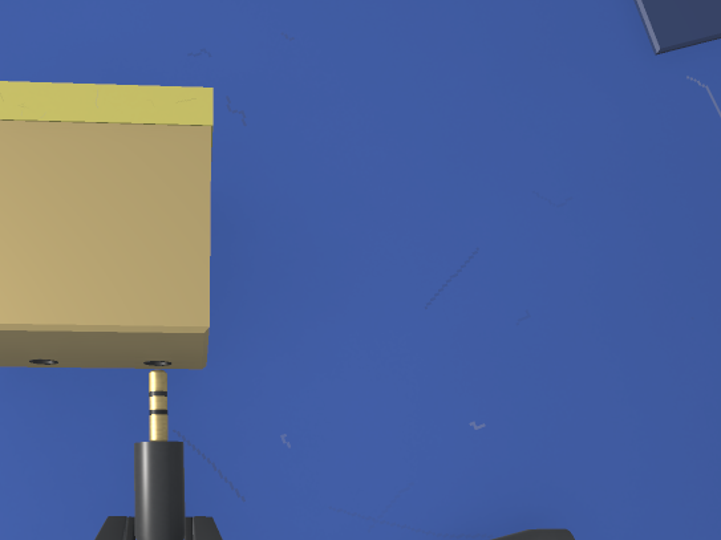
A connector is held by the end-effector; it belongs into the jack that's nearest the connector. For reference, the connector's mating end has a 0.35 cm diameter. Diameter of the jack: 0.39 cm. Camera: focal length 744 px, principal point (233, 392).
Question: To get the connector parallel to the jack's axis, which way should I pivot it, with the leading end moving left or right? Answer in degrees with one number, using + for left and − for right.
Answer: -2
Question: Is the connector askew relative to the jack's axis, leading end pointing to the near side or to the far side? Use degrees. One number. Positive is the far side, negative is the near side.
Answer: 0
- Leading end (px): (157, 370)
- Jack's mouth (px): (157, 363)
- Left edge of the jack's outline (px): (147, 363)
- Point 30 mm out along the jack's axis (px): (154, 521)
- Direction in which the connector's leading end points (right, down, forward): [-0.03, -0.99, 0.14]
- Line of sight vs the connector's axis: 80°
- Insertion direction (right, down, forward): [0.00, -0.99, 0.14]
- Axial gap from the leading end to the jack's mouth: 1 mm
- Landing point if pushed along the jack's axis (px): (157, 363)
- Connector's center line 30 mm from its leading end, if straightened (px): (154, 528)
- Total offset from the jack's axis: 1 mm
